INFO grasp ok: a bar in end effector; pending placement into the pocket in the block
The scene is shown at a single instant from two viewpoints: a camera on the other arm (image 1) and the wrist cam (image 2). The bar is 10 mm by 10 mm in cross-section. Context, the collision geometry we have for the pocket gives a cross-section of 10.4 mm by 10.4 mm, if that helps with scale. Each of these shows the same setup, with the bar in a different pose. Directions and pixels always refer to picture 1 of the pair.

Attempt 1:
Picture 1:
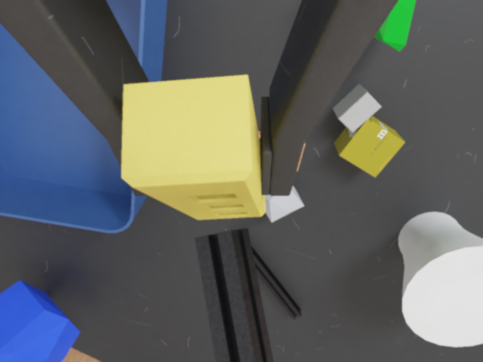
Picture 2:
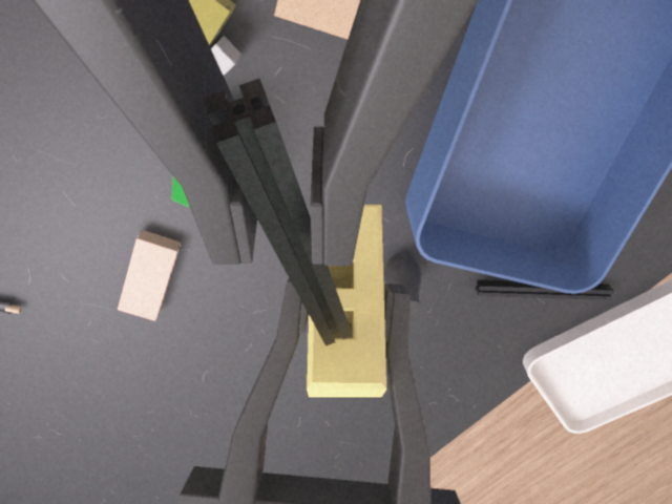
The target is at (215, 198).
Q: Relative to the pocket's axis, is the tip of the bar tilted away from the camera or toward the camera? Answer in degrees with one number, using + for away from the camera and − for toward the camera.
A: -3
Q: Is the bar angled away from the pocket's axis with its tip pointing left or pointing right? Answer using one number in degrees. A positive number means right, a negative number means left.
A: -9
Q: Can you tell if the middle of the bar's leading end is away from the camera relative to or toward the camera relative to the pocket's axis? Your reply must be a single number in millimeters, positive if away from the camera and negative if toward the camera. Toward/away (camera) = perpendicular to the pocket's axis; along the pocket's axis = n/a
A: -4.1
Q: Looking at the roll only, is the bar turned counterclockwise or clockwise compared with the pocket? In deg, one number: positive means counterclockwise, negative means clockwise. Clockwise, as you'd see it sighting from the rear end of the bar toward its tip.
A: +20
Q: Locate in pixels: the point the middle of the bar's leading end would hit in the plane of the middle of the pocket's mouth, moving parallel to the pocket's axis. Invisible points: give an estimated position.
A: (220, 195)

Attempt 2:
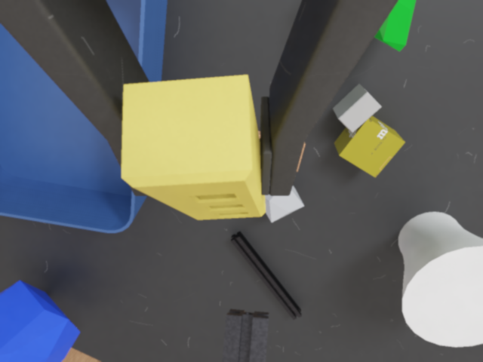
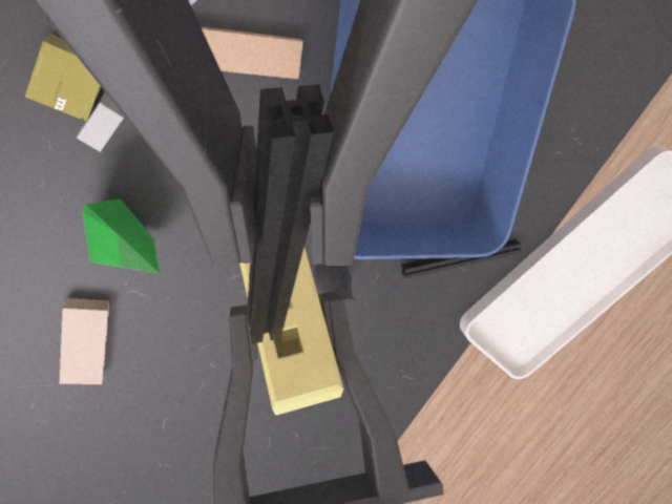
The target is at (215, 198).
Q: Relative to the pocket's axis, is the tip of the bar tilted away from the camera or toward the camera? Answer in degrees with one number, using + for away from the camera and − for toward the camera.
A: -2
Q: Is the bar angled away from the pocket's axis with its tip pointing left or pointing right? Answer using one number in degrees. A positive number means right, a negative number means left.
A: +7
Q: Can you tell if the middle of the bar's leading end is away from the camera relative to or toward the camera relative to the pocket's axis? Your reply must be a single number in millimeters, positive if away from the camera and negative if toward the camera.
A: -0.7
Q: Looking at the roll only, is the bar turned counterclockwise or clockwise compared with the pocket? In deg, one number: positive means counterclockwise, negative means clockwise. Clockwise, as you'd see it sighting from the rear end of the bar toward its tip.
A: -1
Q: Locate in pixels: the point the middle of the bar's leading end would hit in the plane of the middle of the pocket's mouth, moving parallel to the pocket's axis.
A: (243, 197)

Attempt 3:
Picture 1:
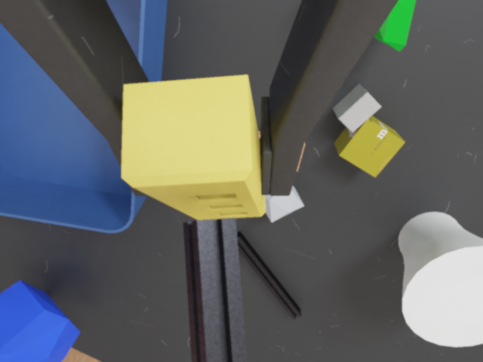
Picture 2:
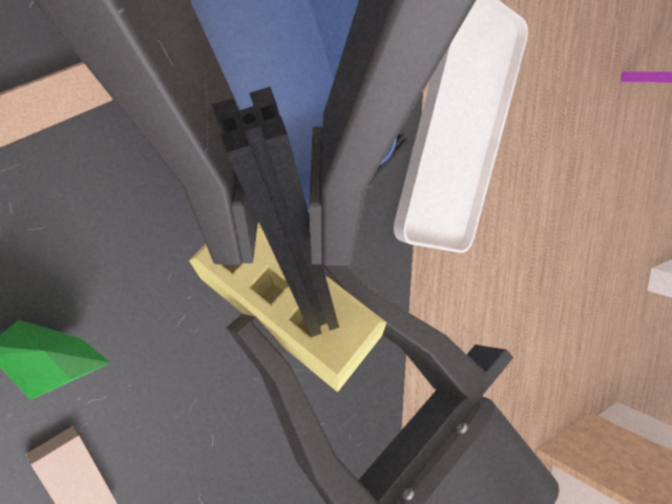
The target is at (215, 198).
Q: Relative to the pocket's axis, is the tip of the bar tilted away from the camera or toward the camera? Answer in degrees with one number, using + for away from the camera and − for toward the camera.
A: -4
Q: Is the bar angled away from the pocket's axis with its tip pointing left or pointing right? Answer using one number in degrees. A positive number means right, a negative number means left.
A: -3
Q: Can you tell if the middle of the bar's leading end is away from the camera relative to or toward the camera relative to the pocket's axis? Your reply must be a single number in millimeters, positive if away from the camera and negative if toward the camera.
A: -4.9
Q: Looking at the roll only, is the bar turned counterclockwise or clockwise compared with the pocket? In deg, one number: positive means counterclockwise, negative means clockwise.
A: -32
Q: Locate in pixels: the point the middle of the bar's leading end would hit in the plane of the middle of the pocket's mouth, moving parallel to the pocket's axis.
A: (208, 195)

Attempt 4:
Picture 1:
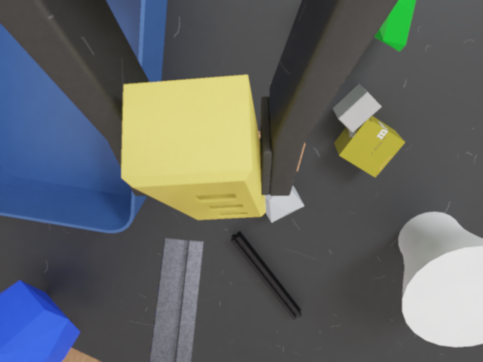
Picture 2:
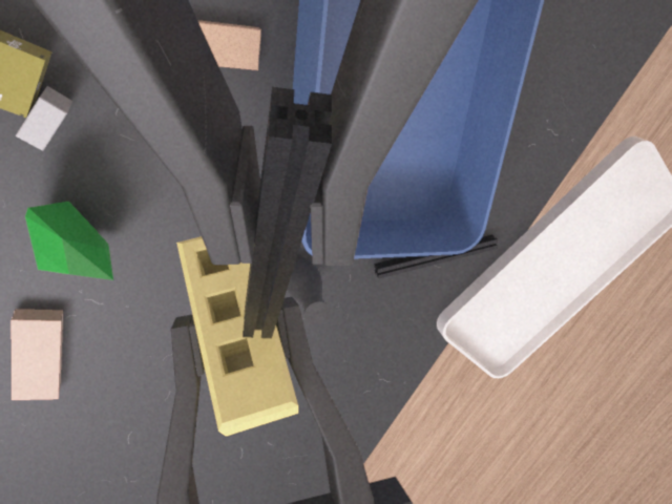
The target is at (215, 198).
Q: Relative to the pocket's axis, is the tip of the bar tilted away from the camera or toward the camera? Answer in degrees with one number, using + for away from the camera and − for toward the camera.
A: -1
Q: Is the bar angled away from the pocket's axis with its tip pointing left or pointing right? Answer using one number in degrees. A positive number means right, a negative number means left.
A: +7
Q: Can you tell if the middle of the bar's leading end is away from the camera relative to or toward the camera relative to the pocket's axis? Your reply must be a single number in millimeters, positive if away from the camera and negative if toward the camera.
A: +8.0
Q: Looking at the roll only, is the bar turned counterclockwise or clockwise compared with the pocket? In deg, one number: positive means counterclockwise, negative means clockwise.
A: -18
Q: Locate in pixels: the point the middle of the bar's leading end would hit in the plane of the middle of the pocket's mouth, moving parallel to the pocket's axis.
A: (182, 203)

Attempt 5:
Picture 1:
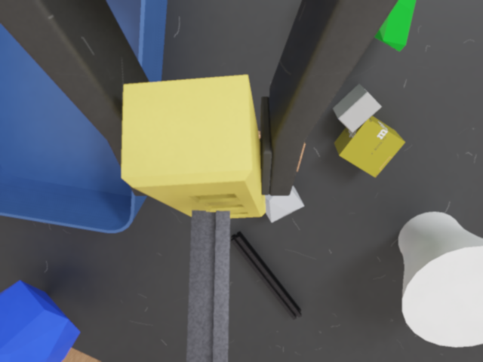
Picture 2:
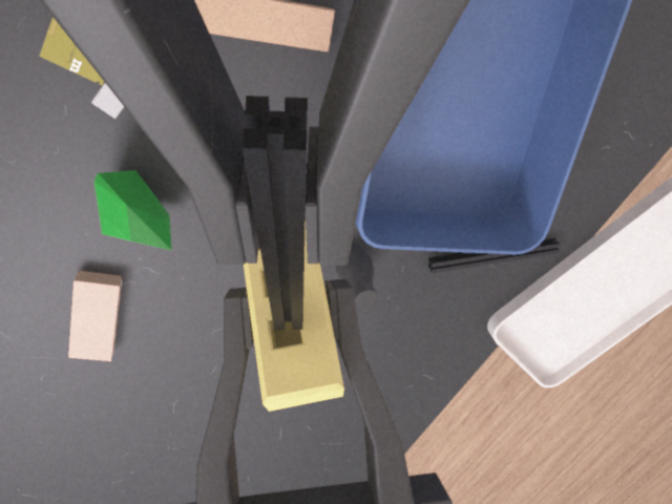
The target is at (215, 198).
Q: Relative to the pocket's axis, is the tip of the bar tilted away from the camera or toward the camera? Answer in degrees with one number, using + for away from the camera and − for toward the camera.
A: 0
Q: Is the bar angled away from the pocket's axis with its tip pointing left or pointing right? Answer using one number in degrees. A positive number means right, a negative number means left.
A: +3
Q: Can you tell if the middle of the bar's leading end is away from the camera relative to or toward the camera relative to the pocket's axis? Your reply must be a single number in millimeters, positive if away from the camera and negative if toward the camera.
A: +4.8
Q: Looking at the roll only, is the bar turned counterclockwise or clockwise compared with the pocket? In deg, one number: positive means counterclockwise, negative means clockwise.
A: -11
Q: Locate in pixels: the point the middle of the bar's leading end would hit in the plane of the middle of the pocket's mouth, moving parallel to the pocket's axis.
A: (210, 201)

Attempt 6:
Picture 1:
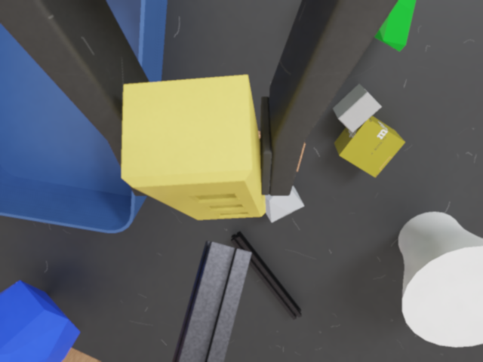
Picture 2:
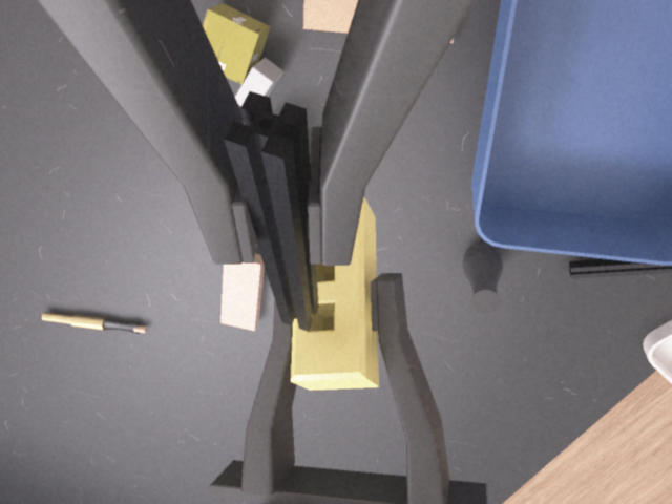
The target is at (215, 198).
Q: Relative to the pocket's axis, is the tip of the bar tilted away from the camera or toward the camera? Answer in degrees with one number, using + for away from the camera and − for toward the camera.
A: -2
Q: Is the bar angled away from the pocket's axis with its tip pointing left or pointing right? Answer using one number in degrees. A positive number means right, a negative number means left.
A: +17
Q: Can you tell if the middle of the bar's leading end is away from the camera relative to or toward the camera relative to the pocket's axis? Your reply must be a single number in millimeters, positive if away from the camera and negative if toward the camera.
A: -2.7
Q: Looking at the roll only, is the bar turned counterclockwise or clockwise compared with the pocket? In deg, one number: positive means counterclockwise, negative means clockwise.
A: -20
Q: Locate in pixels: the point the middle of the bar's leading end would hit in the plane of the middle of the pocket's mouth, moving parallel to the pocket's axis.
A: (226, 196)
